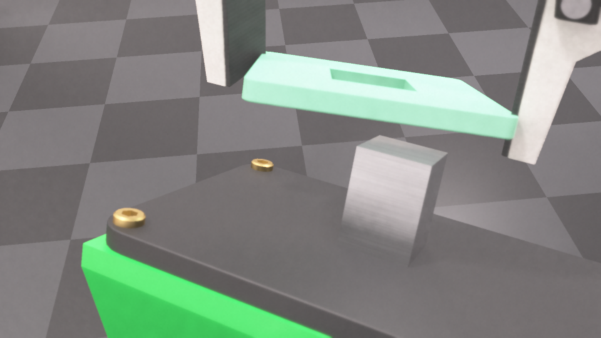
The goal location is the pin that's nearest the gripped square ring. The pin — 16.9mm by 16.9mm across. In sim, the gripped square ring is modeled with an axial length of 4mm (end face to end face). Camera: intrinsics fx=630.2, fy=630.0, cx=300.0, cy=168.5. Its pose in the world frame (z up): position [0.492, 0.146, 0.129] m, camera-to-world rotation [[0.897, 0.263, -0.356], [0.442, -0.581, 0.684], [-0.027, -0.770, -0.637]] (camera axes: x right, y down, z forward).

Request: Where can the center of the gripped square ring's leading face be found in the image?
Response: [367, 97]
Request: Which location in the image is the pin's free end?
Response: [403, 149]
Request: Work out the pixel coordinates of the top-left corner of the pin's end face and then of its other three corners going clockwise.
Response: [356, 146], [379, 135], [448, 152], [431, 166]
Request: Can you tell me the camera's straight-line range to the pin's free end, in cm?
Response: 14.4 cm
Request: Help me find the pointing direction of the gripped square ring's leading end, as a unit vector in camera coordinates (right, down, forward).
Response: [-0.14, 0.95, 0.28]
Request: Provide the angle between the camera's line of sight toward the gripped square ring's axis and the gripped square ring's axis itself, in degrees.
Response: 81°
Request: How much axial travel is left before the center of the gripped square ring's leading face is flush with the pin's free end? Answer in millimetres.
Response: 10 mm
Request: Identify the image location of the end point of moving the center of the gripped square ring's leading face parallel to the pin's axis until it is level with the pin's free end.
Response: [359, 138]
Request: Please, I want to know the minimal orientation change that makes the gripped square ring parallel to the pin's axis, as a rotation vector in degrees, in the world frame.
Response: [-1, 1, -1]
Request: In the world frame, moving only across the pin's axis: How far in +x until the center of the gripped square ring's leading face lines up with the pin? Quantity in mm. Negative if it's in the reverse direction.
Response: 11
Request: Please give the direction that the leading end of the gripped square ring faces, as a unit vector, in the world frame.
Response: [0.02, -0.42, -0.91]
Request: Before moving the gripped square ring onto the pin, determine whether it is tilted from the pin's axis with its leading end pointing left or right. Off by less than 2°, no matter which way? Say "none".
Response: none
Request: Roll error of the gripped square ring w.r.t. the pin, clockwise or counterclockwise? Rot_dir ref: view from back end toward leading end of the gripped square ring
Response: counterclockwise
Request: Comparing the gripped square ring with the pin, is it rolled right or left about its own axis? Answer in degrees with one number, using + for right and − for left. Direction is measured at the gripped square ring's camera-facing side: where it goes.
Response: 23
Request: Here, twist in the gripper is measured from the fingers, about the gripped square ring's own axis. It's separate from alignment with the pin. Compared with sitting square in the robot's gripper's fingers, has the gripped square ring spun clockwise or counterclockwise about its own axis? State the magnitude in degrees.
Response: counterclockwise, 23°
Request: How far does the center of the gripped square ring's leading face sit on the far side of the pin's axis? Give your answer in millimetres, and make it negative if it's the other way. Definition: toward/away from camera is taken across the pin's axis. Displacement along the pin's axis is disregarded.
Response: 2
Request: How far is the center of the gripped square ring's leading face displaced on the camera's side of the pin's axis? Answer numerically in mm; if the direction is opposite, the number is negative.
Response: -2
